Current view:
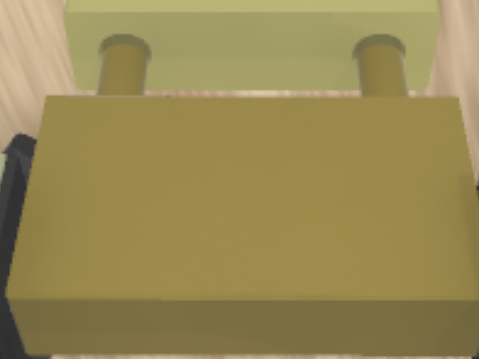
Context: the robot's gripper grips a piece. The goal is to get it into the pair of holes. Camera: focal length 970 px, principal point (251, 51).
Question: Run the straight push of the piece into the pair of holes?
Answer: Yes. It's lined up and straight, so push it straight in.

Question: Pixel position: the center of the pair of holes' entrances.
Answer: (251, 53)

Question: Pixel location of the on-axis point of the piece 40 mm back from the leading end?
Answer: (251, 312)

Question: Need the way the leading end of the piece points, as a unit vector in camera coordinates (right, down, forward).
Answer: [0.00, -0.71, 0.70]

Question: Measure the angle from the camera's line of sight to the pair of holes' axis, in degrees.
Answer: 45 deg

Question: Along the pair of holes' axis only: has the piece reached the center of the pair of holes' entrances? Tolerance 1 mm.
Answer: yes

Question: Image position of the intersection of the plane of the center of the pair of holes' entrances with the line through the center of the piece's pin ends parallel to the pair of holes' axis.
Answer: (252, 53)
